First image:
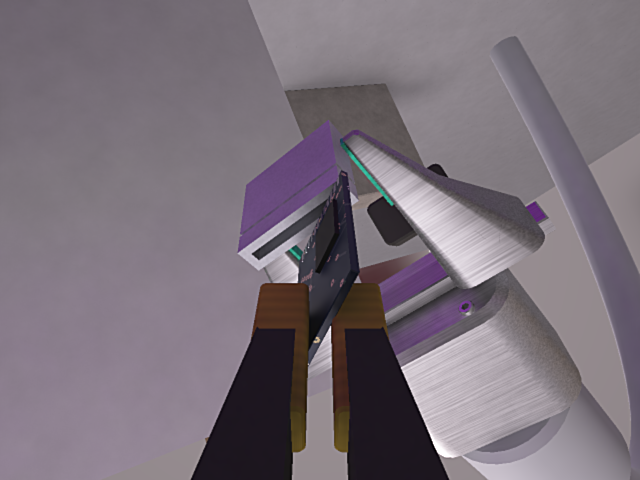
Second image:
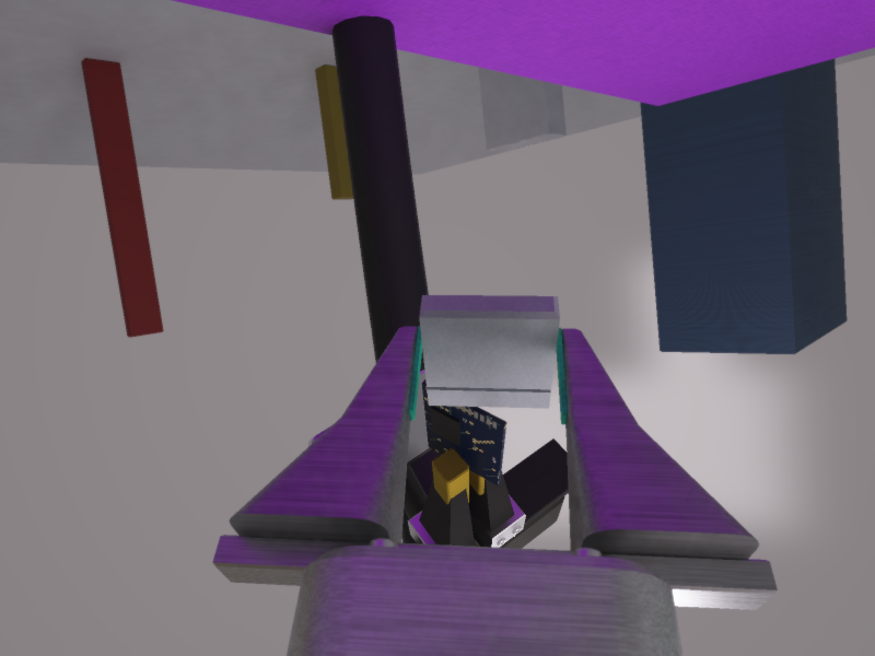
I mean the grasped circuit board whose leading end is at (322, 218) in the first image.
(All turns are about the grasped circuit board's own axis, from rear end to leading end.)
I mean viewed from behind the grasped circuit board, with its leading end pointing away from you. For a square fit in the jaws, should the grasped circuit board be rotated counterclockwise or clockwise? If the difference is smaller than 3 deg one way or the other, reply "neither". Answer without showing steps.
counterclockwise
